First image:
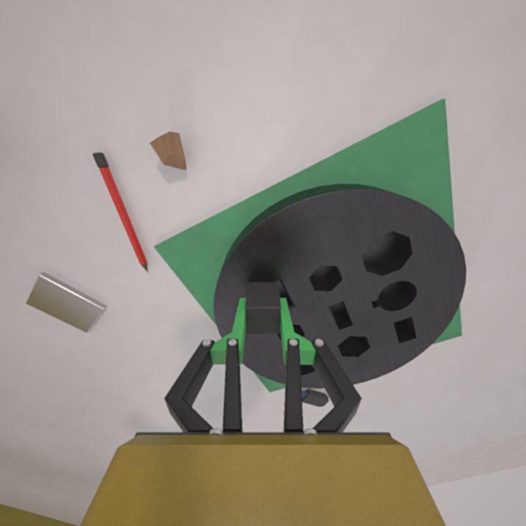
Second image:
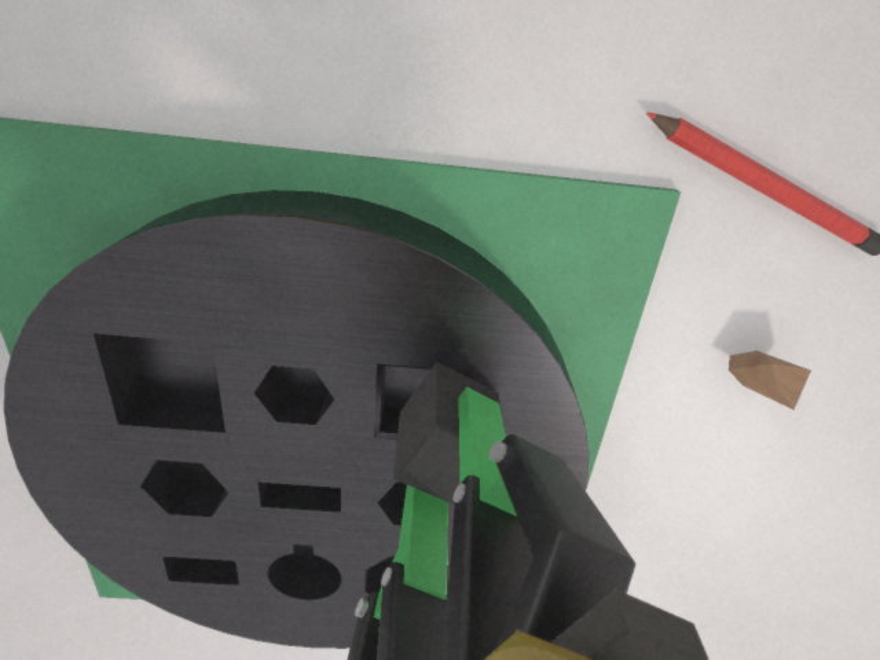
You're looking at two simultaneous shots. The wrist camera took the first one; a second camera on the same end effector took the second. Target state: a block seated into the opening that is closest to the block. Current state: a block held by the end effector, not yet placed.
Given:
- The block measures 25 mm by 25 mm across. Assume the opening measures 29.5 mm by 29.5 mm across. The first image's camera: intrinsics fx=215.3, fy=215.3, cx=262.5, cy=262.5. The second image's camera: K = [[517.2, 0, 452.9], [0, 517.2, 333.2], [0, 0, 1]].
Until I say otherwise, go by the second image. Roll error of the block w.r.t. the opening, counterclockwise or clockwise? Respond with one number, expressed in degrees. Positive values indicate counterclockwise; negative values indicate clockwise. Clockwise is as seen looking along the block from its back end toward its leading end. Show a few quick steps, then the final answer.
Across its leading end, its midline runs from (419, 387) to (476, 414)
Matched to the opening, that would run from (415, 398) to (482, 403)
So it's rolled about 26° clockwise
Answer: -26
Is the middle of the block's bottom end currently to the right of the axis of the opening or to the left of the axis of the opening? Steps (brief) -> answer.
Leading end at (448, 401), opening at (422, 406)
Gap along the axis ≈ 0.4 mm
Pushed straight in, it lands at (448, 400)
Its miss has a component of 26.7 px right
Scale that way ≈ 2.83 px/mm
Offset = 26.7 / 2.83 = 9.4 mm
Answer: Right
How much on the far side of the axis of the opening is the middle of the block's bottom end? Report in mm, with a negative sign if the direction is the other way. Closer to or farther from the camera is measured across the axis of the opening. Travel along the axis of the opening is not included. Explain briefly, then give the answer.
The second image: leading end at (448, 401), opening at (422, 406)
The first image: leading end at (262, 294), opening at (271, 300)
Let g be the gap along the axis, d the offset away from the second image's camera, and s the offset to the right in the second image
s ≈ 9.4 mm
In the second image it looks -2.5 mm out along the axis: 0.61 g + 0.79 d - 0.03 s = -2.5
In the first image it looks -5.4 mm out along the axis: 0.62 g - 0.34 d - 0.71 s = -5.4
Solving: g = 0.4 mm, d = -3.1 mm
Answer: -3.1
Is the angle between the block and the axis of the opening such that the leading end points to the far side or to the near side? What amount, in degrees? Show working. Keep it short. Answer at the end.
If it were straight, the block would be seen about 37° from end-on
It's seen about 38° from end-on
Its back end leans 38 - 37 = 1° to the far side, so its leading end points to the near side
Answer: Near side, 1°
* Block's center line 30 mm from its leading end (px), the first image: (263, 318)
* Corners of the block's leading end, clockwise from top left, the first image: (248, 282), (276, 282), (276, 305), (249, 305)
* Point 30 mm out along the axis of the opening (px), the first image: (272, 325)
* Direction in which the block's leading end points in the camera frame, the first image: [-0.01, -0.46, 0.89]
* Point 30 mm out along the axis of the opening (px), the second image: (417, 467)
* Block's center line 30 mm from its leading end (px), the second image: (449, 462)
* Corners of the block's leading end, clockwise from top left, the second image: (437, 362), (495, 392), (459, 436), (403, 410)
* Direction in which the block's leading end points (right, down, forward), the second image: [-0.02, -0.50, 0.86]
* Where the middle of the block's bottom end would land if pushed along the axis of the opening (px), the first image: (262, 294)
